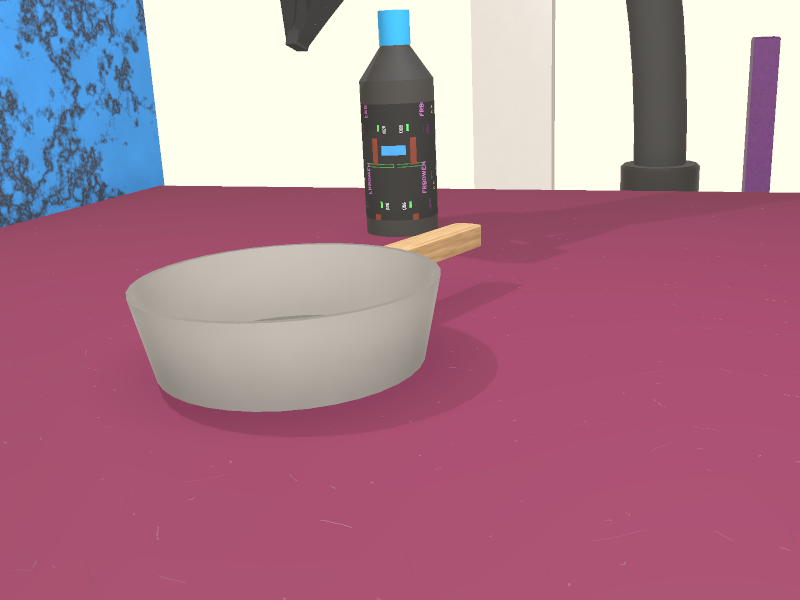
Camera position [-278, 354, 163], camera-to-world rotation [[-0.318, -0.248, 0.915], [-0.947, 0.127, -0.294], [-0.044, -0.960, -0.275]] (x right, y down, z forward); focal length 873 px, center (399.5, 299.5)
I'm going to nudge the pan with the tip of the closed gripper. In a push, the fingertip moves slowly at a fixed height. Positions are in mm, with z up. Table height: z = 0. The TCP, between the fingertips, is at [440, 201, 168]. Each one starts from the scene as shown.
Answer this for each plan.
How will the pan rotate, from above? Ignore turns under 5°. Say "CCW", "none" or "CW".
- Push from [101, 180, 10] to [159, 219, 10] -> CCW
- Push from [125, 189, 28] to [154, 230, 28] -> none
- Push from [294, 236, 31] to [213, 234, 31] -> CW
